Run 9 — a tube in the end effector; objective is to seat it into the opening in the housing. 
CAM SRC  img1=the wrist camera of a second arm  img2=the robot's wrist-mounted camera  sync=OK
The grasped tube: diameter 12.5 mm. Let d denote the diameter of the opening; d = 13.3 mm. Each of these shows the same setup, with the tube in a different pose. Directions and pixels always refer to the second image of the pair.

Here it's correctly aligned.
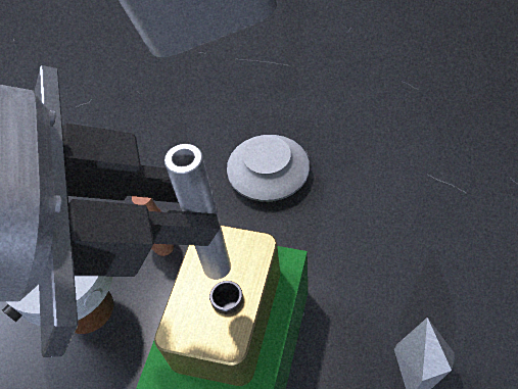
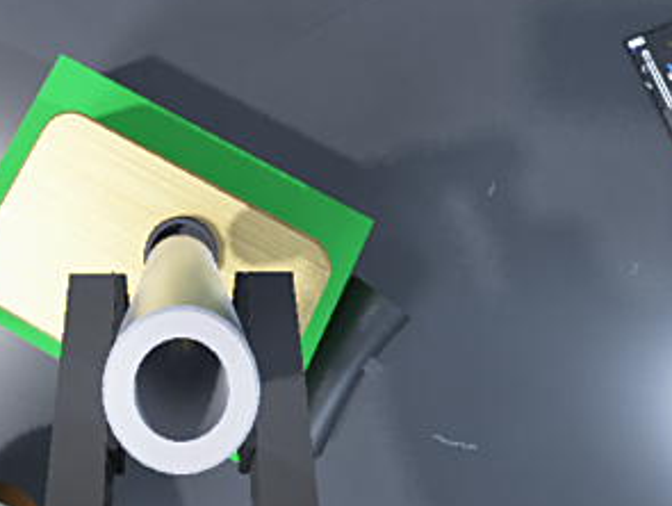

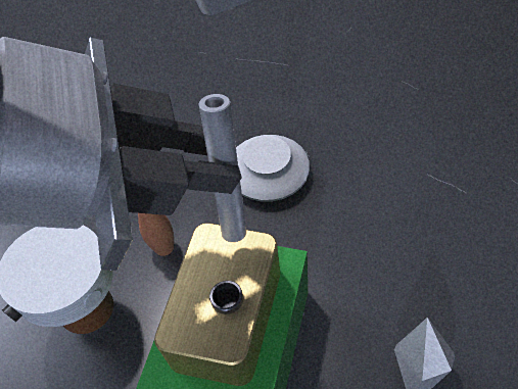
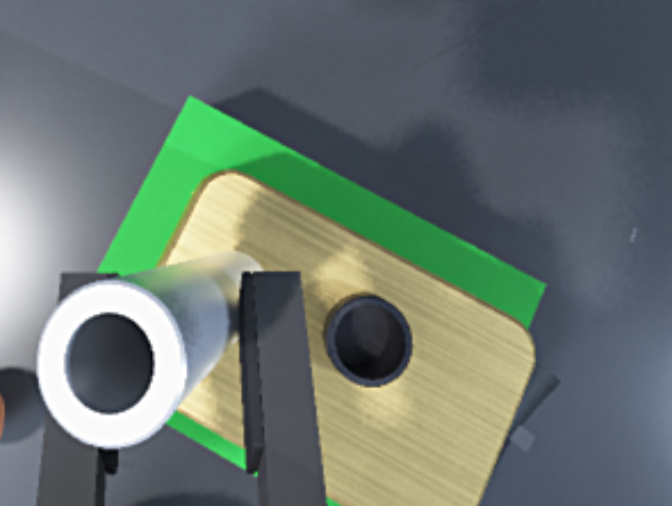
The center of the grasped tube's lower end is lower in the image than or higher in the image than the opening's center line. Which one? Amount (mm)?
higher, 11.0 mm

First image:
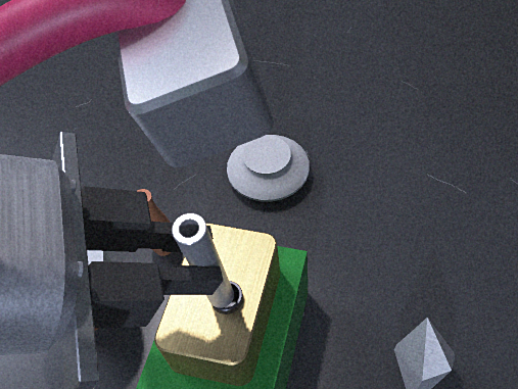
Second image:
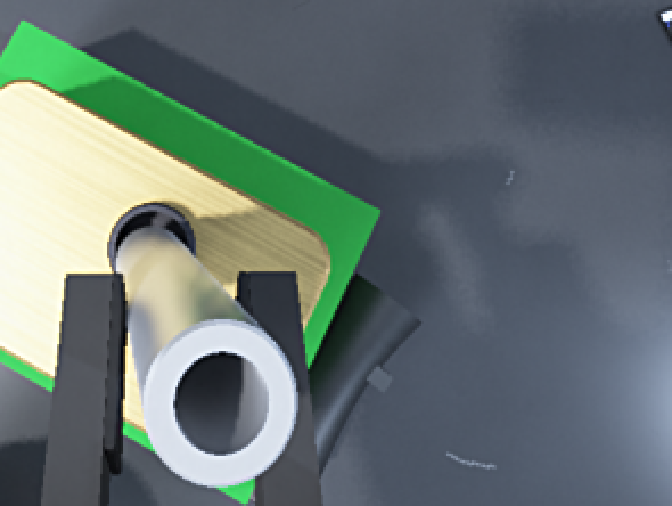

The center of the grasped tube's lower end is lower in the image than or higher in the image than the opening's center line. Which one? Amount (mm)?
lower, 2.2 mm
